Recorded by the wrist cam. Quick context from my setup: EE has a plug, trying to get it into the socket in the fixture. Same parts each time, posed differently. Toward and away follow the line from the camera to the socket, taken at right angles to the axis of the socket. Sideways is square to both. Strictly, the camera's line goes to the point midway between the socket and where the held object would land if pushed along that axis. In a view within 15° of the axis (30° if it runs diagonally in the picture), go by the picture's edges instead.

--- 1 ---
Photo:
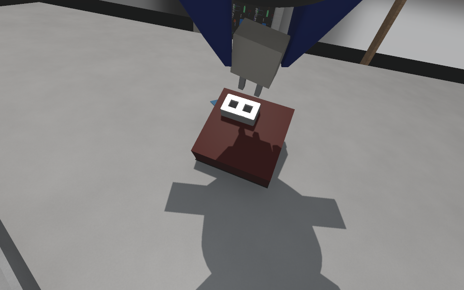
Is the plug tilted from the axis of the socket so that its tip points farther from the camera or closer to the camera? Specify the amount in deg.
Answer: farther, 2°
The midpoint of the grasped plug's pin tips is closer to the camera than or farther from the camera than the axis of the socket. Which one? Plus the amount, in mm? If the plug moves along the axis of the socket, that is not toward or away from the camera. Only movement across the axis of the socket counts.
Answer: closer, 0.7 mm
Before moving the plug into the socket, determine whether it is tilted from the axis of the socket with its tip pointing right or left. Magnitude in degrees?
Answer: left, 6°
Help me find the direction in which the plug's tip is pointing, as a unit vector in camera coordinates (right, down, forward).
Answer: [-0.06, 0.35, 0.93]

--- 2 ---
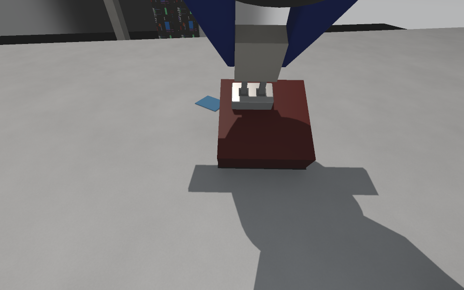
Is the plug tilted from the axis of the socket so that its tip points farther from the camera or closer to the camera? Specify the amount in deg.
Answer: 0°
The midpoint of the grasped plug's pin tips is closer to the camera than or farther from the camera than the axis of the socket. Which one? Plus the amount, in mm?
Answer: 0.0 mm
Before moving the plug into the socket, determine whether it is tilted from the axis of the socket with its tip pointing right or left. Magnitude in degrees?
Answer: 0°
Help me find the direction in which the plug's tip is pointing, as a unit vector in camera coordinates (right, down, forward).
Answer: [0.00, 0.38, 0.93]

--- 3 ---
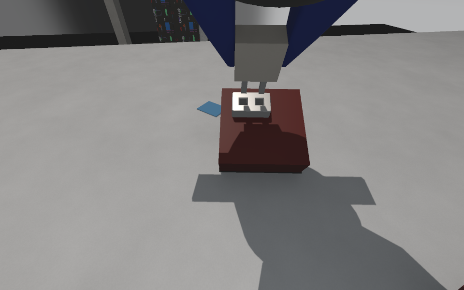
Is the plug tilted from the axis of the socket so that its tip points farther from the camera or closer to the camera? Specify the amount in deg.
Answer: 0°
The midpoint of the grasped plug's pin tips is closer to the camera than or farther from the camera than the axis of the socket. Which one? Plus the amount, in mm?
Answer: farther, 0.4 mm
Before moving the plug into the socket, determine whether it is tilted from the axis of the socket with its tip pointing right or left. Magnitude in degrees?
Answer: 0°
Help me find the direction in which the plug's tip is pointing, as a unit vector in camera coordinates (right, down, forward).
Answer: [0.00, 0.37, 0.93]

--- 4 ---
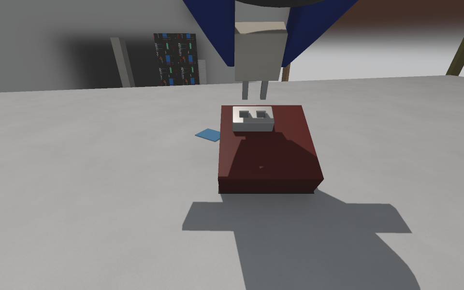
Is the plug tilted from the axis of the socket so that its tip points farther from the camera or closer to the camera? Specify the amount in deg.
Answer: 0°
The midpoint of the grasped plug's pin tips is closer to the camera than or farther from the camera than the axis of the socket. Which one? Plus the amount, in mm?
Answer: farther, 4.9 mm
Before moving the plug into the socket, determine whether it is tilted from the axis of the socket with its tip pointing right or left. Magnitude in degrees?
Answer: right, 1°
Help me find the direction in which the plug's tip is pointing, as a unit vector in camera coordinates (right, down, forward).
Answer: [0.02, 0.59, 0.80]

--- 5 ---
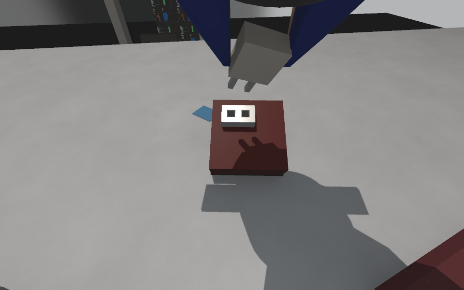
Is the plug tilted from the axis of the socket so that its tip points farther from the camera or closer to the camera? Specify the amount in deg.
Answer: farther, 2°
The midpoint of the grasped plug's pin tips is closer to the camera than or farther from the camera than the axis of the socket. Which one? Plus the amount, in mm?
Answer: farther, 2.2 mm
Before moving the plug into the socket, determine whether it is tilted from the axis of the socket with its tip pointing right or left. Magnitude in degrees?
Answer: left, 18°
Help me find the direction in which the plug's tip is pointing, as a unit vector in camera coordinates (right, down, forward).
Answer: [-0.30, 0.28, 0.91]

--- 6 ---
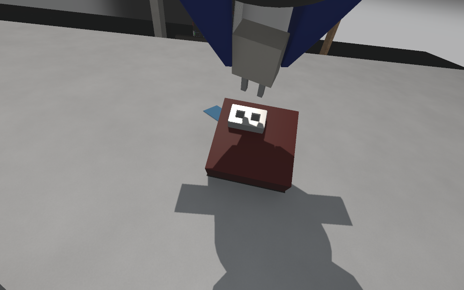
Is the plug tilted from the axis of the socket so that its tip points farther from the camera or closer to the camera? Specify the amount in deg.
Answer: 0°
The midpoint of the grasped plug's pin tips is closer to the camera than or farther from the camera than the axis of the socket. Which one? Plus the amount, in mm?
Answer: farther, 6.7 mm
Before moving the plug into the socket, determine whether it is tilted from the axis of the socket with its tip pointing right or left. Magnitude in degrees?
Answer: 0°
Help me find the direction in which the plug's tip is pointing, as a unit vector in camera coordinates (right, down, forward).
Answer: [-0.01, 0.38, 0.92]

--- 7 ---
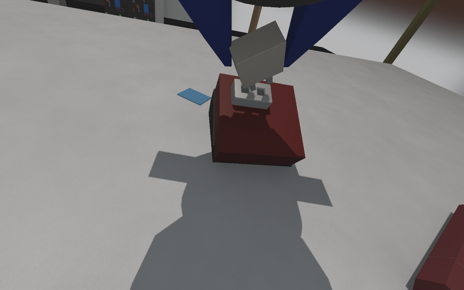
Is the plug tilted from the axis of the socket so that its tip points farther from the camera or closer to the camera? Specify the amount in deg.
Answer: farther, 24°
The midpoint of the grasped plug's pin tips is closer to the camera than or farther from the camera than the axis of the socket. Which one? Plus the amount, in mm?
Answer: farther, 1.7 mm
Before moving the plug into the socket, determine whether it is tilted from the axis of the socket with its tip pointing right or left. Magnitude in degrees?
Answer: right, 17°
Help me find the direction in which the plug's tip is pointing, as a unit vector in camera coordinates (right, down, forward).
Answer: [0.20, 0.16, 0.97]
